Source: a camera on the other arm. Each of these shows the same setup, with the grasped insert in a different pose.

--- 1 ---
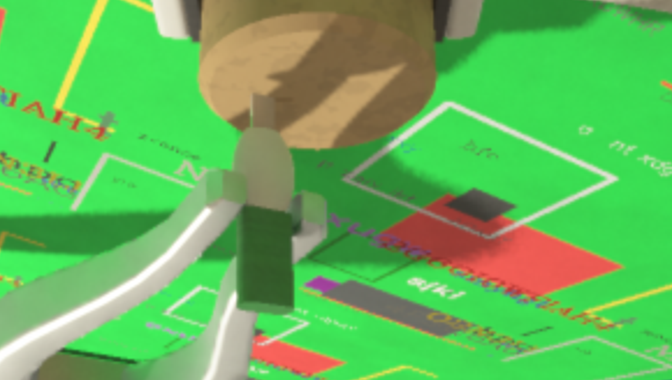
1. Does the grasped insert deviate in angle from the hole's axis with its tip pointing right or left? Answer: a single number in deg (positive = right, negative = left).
-2

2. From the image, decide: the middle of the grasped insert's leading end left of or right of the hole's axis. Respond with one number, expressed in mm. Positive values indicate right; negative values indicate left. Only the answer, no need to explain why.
-2.9

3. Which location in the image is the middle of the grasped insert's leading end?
(262, 96)

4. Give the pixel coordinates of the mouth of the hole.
(281, 99)

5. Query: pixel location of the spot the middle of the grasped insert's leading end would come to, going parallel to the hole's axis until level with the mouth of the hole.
(262, 83)

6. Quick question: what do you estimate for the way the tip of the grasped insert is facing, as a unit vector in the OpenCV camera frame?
[-0.04, -0.93, 0.37]

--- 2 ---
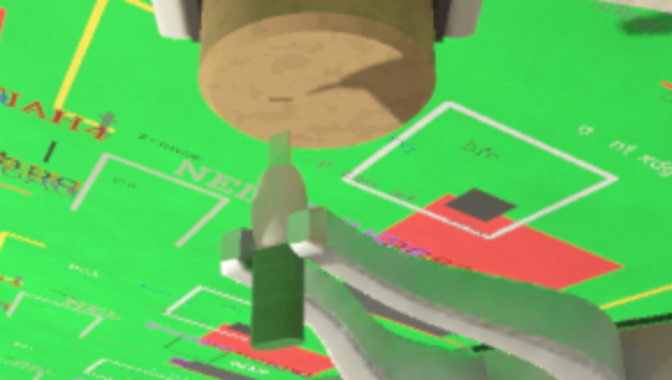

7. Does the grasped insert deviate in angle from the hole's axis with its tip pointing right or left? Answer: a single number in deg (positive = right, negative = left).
0

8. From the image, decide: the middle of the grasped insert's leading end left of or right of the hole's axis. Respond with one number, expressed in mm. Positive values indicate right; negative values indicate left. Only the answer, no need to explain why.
-0.1

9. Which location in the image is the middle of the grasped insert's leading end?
(280, 133)

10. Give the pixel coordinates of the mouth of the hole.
(281, 99)

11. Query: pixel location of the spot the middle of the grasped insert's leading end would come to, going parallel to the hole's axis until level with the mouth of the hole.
(280, 99)

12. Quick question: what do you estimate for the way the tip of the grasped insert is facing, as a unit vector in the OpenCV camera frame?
[0.00, -0.93, 0.37]

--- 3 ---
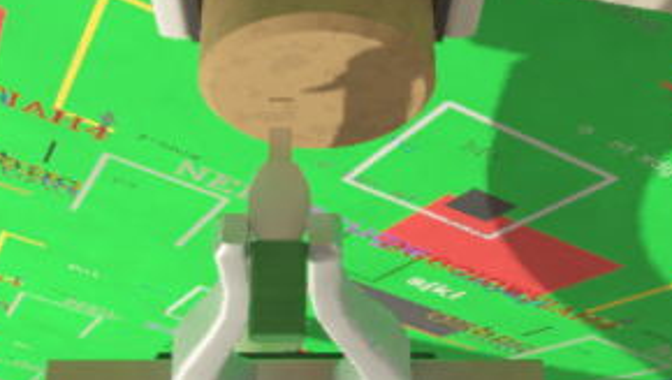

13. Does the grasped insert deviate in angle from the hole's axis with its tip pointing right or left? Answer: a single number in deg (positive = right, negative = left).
0

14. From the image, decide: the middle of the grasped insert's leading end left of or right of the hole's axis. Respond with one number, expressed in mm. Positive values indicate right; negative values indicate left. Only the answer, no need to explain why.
0.0

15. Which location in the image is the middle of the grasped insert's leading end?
(280, 128)

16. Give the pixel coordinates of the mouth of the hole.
(281, 99)

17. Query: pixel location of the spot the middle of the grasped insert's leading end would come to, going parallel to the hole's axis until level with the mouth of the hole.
(281, 99)

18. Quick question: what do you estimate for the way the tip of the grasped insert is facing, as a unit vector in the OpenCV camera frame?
[0.00, -0.93, 0.37]

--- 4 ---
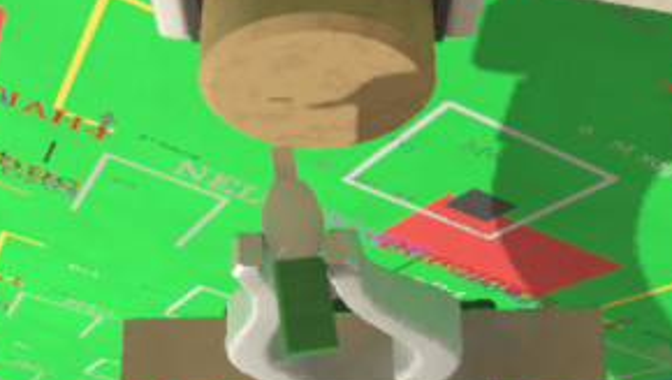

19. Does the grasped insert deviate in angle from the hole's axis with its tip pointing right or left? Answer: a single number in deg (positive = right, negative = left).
-8

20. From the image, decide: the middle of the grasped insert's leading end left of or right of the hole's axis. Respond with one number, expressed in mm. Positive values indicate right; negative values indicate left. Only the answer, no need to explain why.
0.2

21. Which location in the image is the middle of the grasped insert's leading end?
(281, 146)

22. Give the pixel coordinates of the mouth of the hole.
(281, 99)

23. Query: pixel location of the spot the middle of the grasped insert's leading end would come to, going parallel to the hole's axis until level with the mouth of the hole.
(282, 115)

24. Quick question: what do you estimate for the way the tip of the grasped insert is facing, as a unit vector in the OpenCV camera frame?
[-0.14, -0.94, 0.31]

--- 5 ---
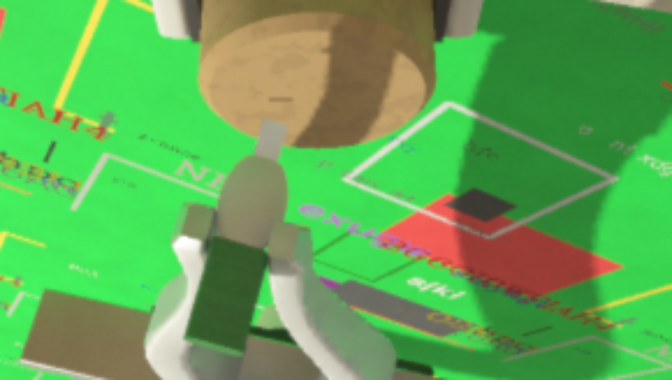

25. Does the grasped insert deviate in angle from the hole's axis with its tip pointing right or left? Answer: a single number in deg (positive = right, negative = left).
13

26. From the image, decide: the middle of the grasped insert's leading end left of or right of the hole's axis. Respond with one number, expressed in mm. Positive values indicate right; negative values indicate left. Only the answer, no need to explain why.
-0.8

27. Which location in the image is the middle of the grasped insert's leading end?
(275, 122)

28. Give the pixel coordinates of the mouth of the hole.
(281, 99)

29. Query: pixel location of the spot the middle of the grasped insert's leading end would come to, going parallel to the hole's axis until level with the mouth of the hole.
(276, 67)

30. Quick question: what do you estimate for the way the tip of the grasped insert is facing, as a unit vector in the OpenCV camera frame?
[0.23, -0.92, 0.31]

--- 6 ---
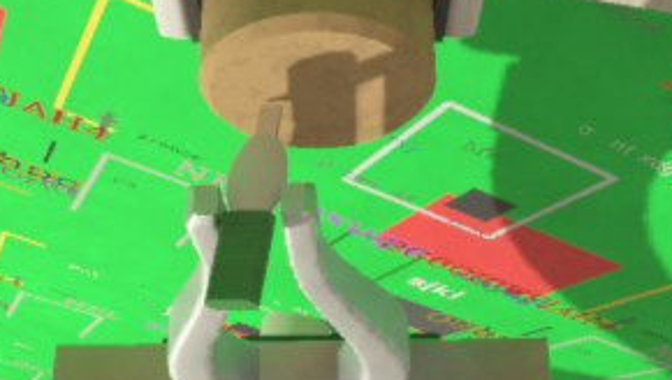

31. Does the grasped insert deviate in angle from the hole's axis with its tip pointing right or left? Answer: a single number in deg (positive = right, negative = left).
9

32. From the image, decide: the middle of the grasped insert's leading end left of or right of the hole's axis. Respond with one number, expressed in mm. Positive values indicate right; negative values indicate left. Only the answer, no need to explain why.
-1.4

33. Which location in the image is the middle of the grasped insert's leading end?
(271, 106)

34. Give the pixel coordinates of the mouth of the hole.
(281, 99)

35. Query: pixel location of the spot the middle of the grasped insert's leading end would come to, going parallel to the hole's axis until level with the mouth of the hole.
(271, 100)

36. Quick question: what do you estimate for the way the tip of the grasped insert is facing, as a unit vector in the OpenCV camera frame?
[0.15, -0.90, 0.40]

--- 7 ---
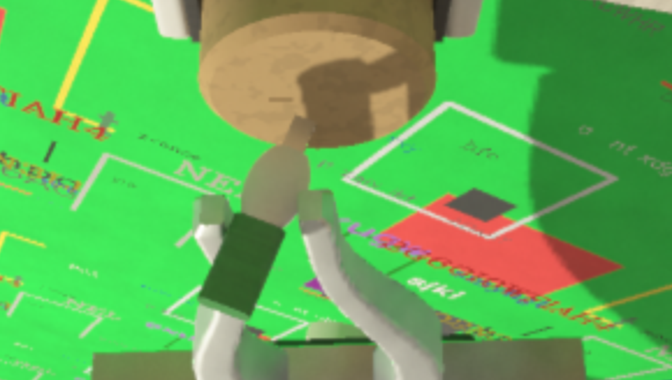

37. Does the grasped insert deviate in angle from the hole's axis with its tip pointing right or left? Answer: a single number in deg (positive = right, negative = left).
20

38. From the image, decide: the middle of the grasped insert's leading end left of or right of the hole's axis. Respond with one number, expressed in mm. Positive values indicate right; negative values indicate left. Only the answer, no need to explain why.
3.9

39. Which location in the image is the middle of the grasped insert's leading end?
(305, 119)

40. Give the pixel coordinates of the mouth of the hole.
(281, 99)

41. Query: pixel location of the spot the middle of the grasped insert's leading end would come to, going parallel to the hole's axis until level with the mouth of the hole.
(305, 104)

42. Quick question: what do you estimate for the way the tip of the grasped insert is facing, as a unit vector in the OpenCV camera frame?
[0.35, -0.86, 0.36]
